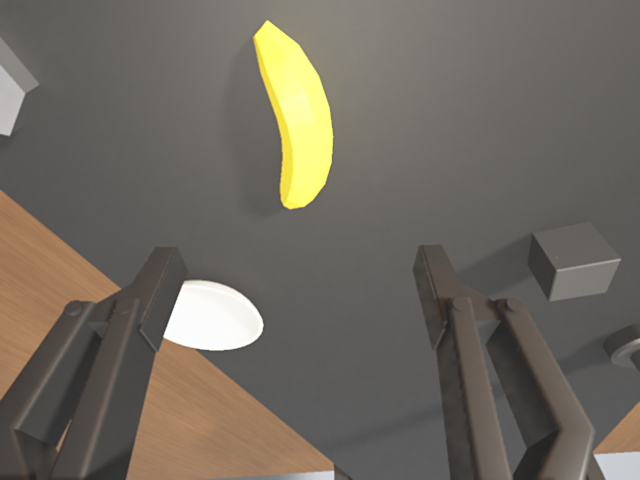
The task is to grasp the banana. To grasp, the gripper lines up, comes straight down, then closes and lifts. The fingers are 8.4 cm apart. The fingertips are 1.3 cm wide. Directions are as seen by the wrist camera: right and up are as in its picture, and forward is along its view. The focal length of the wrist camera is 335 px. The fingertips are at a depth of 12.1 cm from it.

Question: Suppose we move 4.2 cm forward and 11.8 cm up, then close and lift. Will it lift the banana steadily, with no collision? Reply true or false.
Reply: false

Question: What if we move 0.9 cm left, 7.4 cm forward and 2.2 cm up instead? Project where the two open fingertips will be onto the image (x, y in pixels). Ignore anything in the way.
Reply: [219, 215] and [363, 213]

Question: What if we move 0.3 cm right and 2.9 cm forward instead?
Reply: [215, 255] and [402, 254]

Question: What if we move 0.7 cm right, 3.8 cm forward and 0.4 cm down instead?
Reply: [230, 262] and [407, 261]

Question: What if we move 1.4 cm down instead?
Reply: [183, 298] and [415, 296]
